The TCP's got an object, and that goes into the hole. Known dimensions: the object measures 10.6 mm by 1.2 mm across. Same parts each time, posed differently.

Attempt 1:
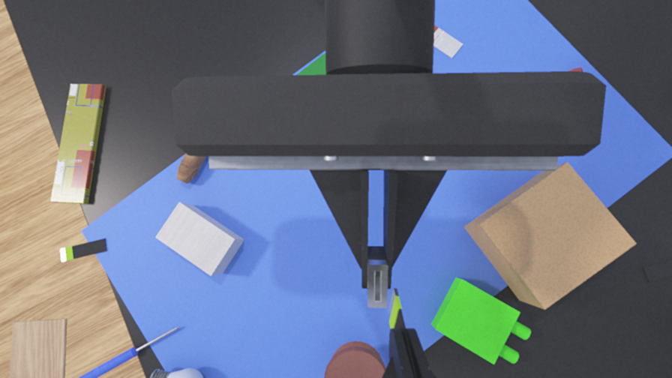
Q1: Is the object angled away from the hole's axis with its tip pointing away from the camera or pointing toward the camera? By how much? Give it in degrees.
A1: 14° toward
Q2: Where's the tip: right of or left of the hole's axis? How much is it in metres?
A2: 0.0042 m right
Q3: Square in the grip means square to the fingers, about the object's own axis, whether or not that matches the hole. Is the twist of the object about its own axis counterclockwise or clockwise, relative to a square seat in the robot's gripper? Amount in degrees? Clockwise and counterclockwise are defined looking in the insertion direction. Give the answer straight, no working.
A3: 9° clockwise
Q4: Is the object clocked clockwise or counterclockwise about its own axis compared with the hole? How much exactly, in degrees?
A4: 9° clockwise
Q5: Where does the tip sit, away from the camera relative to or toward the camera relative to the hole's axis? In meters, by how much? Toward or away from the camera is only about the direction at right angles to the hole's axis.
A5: 0.0013 m away
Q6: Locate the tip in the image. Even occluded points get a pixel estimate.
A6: (392, 301)
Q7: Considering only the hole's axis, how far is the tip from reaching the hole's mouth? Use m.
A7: 0.0105 m

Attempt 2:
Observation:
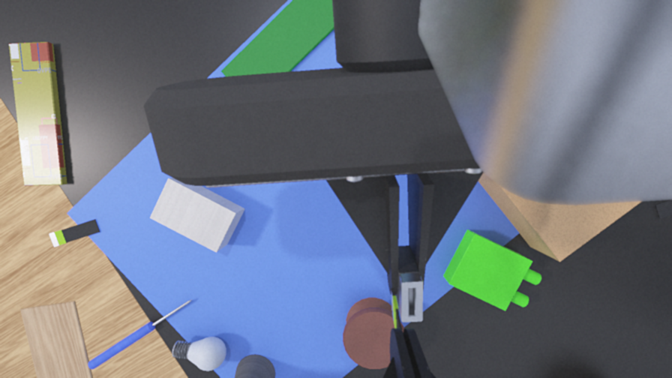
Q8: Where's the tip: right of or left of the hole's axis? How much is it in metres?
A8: 0.0061 m left
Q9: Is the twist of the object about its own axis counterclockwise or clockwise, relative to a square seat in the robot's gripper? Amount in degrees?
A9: 5° counterclockwise
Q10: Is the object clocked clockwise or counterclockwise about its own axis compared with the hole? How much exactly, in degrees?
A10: 2° counterclockwise
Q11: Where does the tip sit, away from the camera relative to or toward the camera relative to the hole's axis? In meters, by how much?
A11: 0.0024 m toward
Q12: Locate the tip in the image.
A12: (393, 301)
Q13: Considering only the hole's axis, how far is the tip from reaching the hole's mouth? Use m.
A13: 0.0002 m

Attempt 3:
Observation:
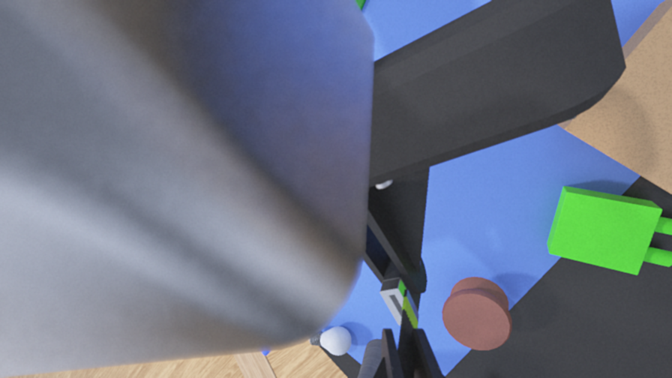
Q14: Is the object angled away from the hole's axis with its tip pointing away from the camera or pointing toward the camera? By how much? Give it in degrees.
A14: 9° away
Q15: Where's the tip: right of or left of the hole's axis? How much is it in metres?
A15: 0.0040 m right
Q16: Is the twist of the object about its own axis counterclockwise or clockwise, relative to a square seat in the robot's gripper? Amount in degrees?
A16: 24° counterclockwise
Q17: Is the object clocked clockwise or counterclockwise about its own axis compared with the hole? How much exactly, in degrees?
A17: 2° clockwise
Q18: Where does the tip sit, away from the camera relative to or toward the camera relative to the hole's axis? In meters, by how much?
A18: 0.0051 m toward
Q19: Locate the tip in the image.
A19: (411, 302)
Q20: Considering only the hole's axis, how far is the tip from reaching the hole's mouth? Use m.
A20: 0.0008 m
